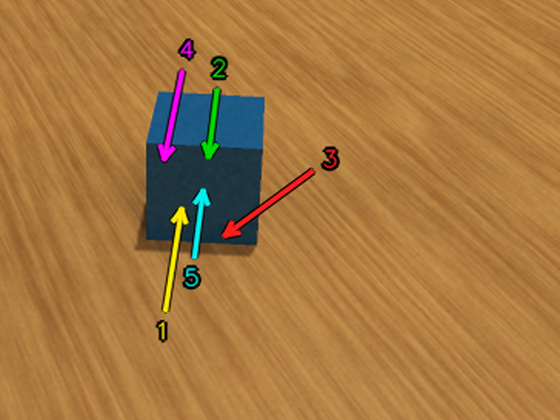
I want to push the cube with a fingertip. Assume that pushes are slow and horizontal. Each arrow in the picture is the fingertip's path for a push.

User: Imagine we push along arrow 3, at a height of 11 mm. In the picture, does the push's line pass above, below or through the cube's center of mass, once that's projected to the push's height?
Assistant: Below it

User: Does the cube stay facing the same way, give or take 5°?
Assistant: No
